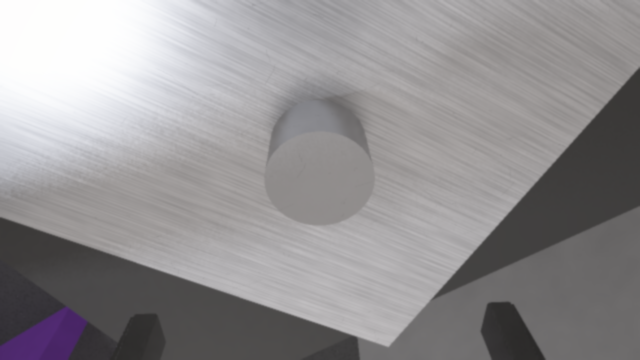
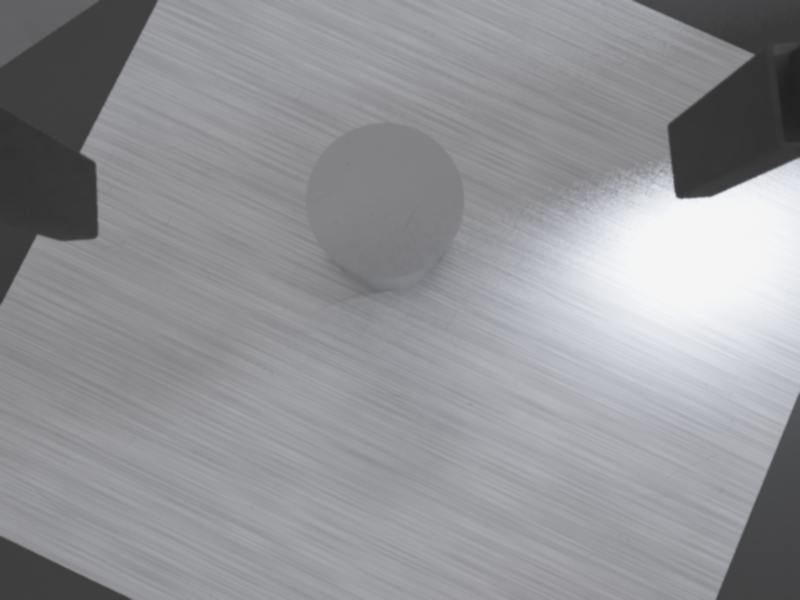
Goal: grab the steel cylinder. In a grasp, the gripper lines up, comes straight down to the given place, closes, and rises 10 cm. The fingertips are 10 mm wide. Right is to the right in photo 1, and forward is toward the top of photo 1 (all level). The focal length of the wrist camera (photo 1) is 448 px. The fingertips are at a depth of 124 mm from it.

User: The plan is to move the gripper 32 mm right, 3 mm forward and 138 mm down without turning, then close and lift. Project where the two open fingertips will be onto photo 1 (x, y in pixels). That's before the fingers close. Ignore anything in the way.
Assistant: (292, 115) and (457, 110)

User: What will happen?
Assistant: A finger hits the steel cylinder on the way in.

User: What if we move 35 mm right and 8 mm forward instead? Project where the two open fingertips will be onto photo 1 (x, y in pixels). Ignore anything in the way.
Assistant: (286, 304) and (617, 293)

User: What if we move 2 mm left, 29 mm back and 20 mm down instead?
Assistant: (187, 337) and (441, 328)

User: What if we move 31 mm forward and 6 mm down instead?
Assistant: (147, 225) and (497, 214)

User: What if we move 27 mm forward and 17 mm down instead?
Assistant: (161, 211) and (481, 201)

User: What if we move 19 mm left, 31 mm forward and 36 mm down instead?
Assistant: (113, 167) and (401, 158)
